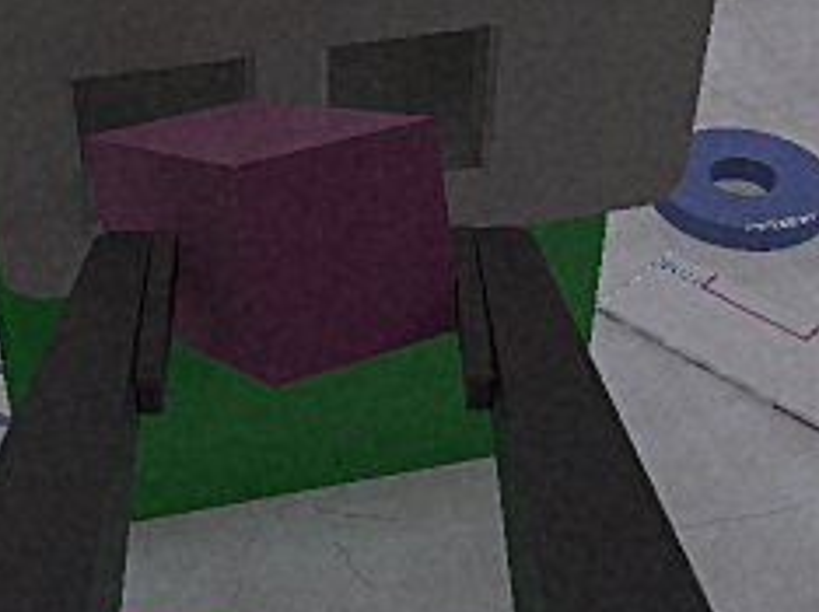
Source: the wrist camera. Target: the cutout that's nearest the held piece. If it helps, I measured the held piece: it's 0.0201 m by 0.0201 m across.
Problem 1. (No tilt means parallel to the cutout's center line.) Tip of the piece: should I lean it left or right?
Right.
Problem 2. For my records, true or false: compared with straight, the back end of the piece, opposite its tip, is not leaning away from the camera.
True
